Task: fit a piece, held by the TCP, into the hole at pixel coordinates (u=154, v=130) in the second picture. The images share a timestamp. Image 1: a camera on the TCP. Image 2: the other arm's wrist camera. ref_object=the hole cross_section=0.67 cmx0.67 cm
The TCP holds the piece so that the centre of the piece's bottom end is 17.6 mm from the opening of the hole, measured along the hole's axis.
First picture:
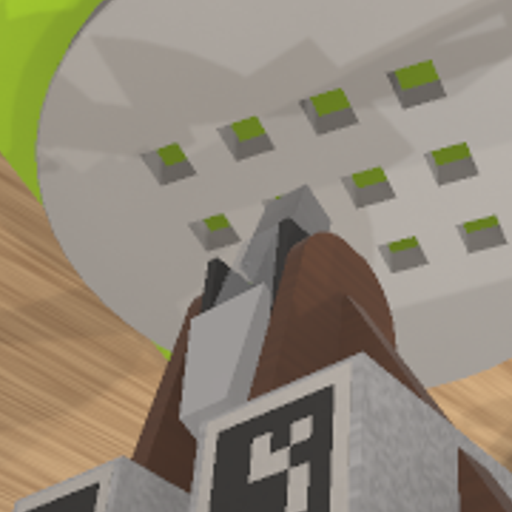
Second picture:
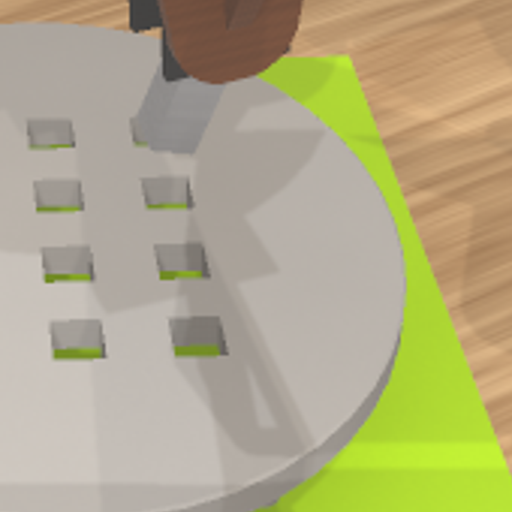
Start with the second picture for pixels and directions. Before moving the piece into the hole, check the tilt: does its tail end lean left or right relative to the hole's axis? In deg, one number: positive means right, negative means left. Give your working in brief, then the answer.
Tip at (164, 136)
10 mm back along its center line: (190, 78)
If it were straight, that would be at (167, 74)
The difference has a component of 22.9 px right
At about 7.94 px/mm, that's 22.9 / 7.94 = 2.9 mm
Its tail end leans asin(2.9 / 10) = 17° that way, so its tip points left
Answer: 17
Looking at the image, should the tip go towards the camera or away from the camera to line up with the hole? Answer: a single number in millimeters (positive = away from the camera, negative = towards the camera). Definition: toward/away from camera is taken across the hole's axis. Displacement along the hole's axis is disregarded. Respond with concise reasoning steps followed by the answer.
The second picture: tip at (164, 136), hole at (154, 130)
The first picture: tip at (299, 212), hole at (168, 164)
Let g be the gap along the axis, d the offset away from the second picture's camera, and s the offset to the right in the second picture
s ≈ 1.5 mm
In the second picture it looks -0.6 mm out along the axis: 0.78 g + 0.63 d = -0.6
In the first picture it looks 18.3 mm across the axis (right is positive): -0.84 d - 0.54 s = 18.3
Solving: g = 17.6 mm, d = -22.8 mm
Answer: 22.8
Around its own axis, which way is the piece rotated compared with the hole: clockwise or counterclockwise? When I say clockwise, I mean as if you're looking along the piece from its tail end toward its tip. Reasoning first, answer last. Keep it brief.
Across its tip, its midline runs from (142, 134) to (186, 138)
Matched to the hole, that would run from (141, 131) to (187, 141)
So it's rolled about 10° counterclockwise
Answer: counterclockwise
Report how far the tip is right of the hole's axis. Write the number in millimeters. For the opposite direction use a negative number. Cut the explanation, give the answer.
1.5
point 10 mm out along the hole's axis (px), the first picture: (156, 207)
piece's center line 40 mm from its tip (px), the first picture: (235, 386)
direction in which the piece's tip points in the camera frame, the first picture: [0.11, -0.51, 0.86]
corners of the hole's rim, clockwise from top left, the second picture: (128, 116), (173, 115), (180, 145), (134, 146)
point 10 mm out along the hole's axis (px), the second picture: (156, 75)
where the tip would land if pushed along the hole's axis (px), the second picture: (159, 240)
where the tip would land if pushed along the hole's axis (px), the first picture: (309, 132)
